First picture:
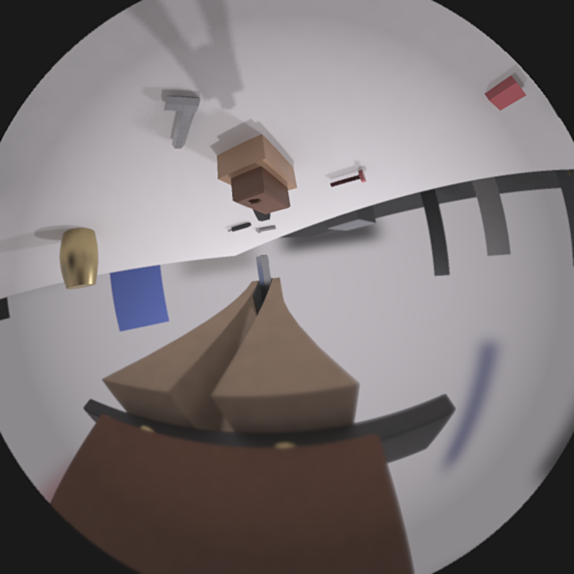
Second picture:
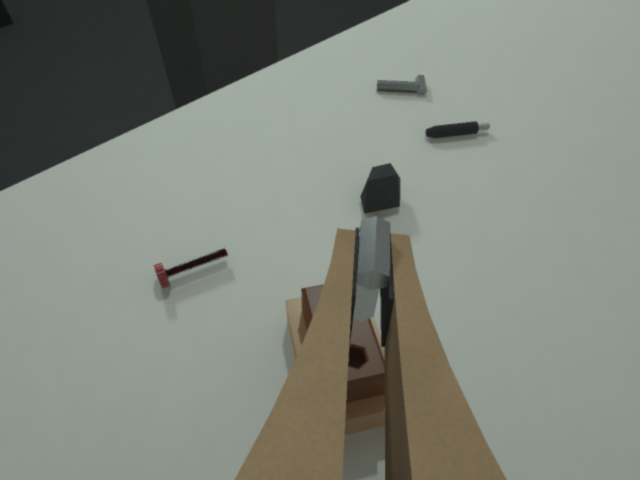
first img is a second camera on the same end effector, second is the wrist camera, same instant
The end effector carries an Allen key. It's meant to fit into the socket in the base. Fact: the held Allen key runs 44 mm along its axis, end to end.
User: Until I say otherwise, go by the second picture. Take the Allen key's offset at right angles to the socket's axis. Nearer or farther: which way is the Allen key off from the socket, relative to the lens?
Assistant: Nearer
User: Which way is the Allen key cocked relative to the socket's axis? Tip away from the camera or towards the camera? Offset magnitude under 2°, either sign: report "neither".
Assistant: neither
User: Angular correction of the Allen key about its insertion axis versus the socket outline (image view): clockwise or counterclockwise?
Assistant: counterclockwise
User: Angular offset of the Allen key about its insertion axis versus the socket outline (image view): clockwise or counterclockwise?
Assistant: clockwise
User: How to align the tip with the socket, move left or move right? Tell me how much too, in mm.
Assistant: right, 0.6 mm
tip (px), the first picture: (261, 255)
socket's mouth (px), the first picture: (254, 201)
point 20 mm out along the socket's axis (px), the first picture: (257, 225)
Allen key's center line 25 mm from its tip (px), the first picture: (266, 289)
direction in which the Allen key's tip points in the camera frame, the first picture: [-0.14, -0.99, -0.07]
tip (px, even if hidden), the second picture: (361, 310)
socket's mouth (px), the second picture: (355, 356)
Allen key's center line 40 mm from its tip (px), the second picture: (374, 237)
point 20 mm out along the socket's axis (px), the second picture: (359, 334)
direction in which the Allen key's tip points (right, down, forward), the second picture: [-0.02, 0.63, 0.78]
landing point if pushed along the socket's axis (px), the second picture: (352, 362)
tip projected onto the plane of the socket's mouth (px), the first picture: (254, 200)
